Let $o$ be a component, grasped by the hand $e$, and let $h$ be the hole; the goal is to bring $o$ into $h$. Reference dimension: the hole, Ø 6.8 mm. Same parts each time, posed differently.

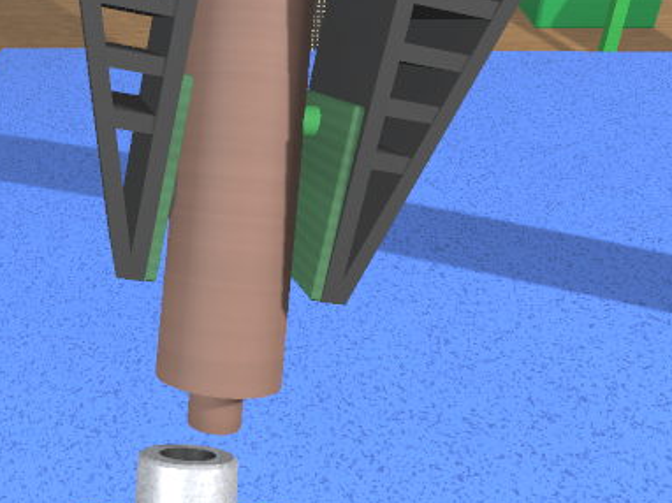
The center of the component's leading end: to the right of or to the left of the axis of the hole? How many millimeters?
right, 2.9 mm

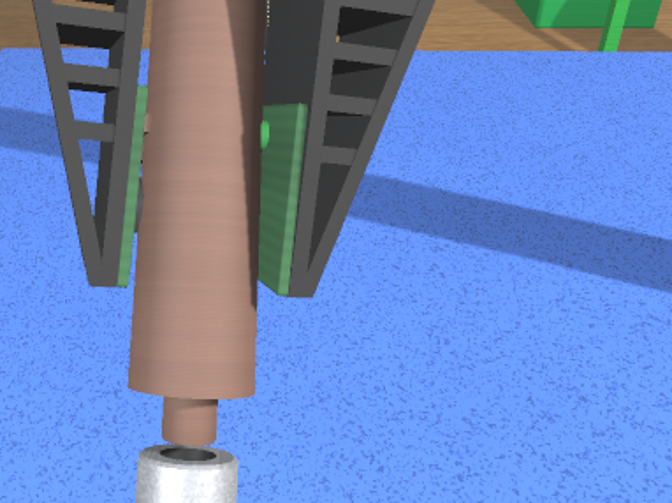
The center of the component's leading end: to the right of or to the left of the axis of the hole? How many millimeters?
0.0 mm

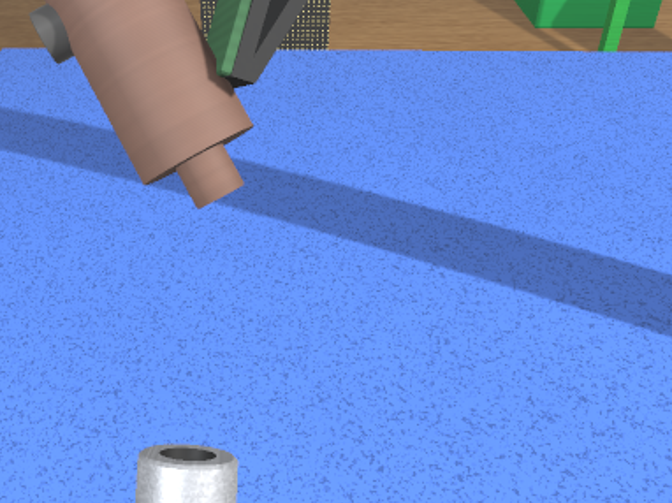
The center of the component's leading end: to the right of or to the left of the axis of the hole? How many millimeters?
right, 2.6 mm

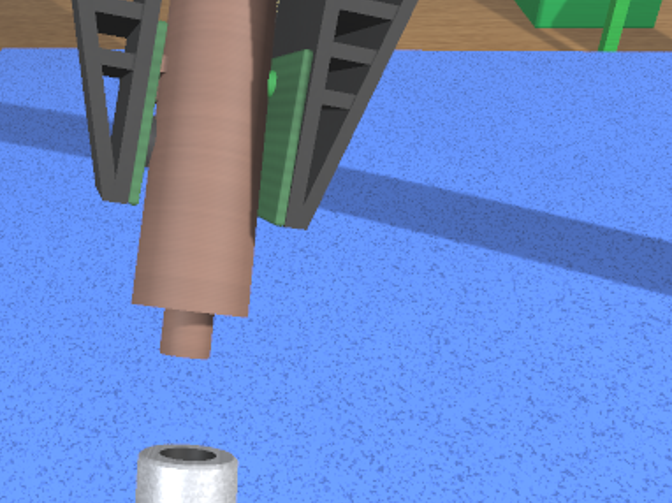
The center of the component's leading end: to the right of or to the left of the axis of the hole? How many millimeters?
left, 1.0 mm
